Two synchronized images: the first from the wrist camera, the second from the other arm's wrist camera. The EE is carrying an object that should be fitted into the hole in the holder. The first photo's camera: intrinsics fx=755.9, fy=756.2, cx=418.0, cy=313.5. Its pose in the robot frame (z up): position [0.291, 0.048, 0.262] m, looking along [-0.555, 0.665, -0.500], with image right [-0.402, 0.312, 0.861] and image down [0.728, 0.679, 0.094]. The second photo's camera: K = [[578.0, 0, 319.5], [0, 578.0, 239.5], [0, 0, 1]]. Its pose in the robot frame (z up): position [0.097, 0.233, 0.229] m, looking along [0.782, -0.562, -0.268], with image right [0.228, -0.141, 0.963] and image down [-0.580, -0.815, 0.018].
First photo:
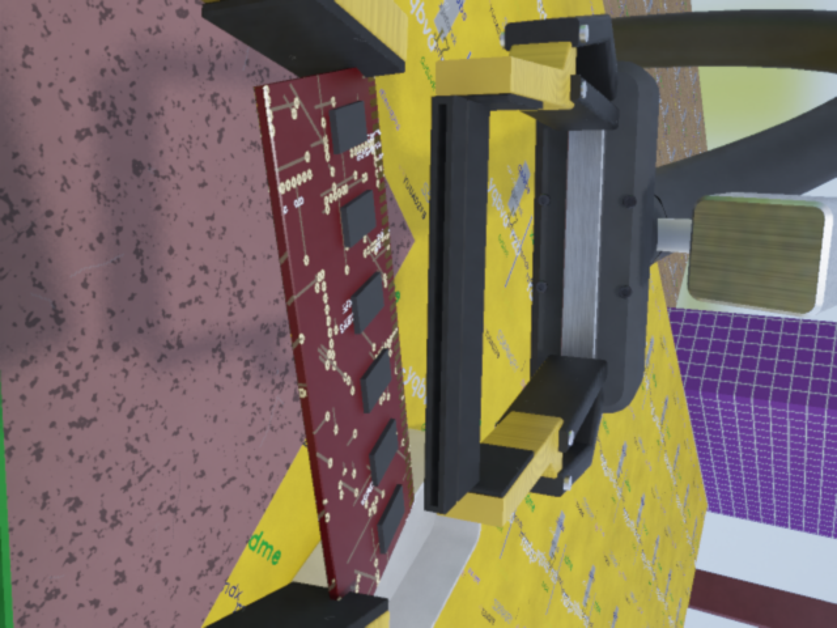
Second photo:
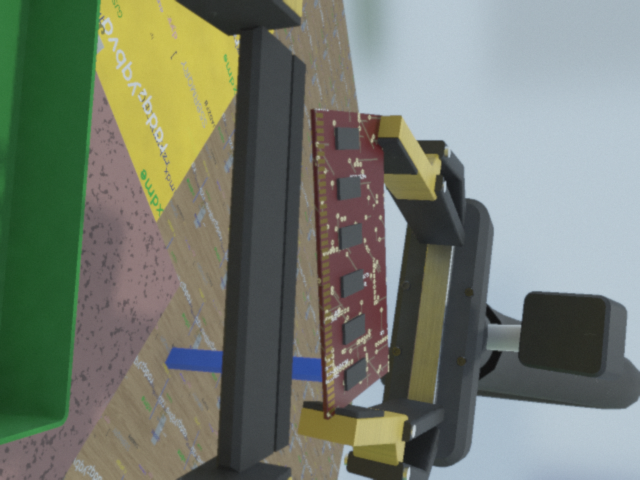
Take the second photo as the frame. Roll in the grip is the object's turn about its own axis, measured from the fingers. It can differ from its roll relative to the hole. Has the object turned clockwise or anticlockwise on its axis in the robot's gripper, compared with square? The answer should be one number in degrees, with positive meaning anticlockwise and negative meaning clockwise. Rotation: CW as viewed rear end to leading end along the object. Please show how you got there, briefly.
Across its leading end, its midline runs from (312, 116) to (325, 413)
Square in the fingers, that would run from (312, 116) to (325, 413)
So it's rolled about 0°
Answer: 0

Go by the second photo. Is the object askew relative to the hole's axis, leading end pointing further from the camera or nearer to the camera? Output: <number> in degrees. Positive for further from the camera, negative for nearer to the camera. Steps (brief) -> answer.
Leading end at (319, 270)
30 mm back along its center line: (368, 252)
If it were straight, that would be at (355, 273)
The difference has a component of 11.8 px nearer to the camera
At about 3.01 px/mm, that's 11.8 / 3.01 = 3.9 mm
Its rear end leans asin(3.9 / 30) = 7° that way, so its leading end points further from the camera
Answer: 7

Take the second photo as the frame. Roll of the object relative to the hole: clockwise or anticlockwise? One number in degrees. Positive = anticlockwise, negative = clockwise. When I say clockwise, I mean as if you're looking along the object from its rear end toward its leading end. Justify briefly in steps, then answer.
Across its leading end, its midline runs from (312, 116) to (325, 413)
Matched to the hole, that would run from (309, 116) to (327, 413)
So it's rolled about 1° anticlockwise
Answer: 1

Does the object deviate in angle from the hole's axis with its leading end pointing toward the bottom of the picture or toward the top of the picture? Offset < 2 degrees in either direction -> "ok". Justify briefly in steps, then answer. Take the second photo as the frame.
Leading end at (319, 270)
30 mm back along its center line: (368, 252)
If it were straight, that would be at (355, 273)
The difference has a component of 22.4 px toward the top of the picture
At about 3.16 px/mm, that's 22.4 / 3.16 = 7.1 mm
Its rear end leans asin(7.1 / 30) = 14° that way, so its leading end points toward the bottom of the picture
Answer: down

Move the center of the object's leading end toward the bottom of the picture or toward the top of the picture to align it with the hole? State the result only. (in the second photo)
up
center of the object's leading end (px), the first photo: (392, 305)
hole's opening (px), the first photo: (438, 313)
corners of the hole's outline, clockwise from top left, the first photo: (437, 112), (446, 112), (438, 499), (430, 498)
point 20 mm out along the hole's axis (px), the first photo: (397, 326)
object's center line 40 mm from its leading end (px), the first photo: (310, 406)
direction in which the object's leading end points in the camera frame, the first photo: [0.25, -0.36, 0.90]
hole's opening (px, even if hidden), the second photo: (288, 250)
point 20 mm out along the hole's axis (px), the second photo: (320, 255)
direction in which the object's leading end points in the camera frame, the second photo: [-0.51, 0.14, -0.85]
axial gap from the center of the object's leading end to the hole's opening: 21.1 mm
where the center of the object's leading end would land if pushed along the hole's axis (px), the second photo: (285, 267)
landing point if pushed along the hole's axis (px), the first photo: (435, 293)

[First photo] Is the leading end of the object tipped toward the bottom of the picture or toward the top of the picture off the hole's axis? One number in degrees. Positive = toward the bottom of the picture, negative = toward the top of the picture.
-15

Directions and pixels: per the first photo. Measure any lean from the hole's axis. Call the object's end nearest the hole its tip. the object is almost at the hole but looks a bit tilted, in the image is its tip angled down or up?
its tip is angled up.
